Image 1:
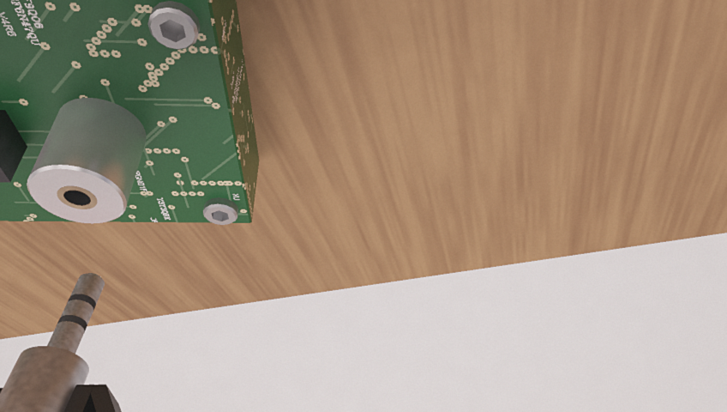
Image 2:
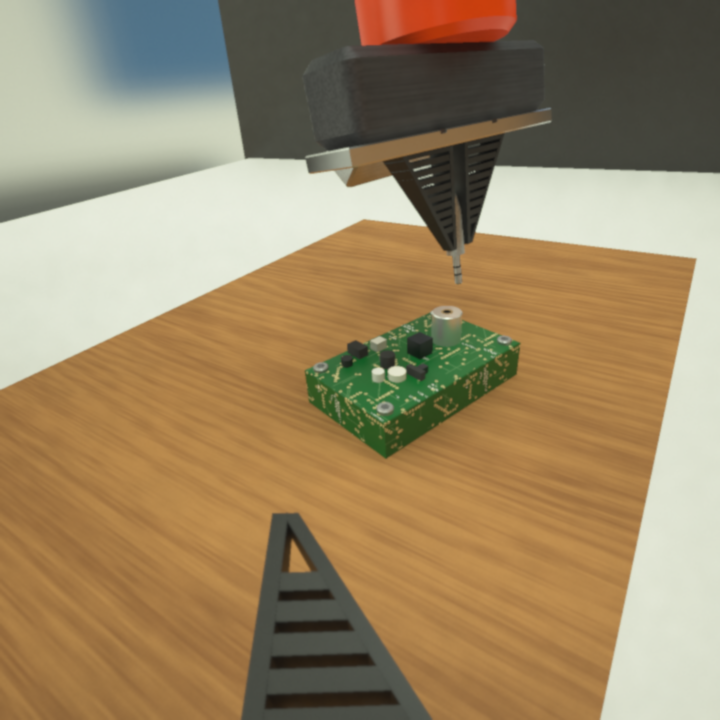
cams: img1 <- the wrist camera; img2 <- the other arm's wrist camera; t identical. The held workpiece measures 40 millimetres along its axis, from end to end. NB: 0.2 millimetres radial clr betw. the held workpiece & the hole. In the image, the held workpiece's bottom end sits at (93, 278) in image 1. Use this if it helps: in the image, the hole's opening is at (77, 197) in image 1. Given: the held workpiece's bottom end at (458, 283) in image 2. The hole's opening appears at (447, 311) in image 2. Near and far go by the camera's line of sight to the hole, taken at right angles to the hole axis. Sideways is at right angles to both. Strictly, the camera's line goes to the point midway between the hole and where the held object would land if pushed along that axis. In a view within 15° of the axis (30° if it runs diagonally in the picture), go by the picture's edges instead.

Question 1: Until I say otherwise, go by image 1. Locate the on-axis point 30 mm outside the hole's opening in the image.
(5, 390)
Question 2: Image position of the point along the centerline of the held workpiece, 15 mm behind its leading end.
(51, 371)
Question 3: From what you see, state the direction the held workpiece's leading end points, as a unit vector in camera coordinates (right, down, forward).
[-0.02, -0.67, 0.74]
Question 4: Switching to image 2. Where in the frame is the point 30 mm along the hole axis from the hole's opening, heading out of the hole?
(449, 250)
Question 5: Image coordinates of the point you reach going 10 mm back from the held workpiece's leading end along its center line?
(456, 262)
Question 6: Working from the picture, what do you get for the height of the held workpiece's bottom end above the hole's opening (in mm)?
13.2
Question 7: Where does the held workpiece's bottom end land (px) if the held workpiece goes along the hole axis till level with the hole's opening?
(457, 309)
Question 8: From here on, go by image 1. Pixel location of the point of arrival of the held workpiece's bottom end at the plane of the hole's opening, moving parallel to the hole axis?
(115, 205)
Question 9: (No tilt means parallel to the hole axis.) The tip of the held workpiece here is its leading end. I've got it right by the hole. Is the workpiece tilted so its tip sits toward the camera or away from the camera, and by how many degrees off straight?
Tip away from the camera, 8.6°
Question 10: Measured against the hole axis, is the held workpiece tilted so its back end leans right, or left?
Left
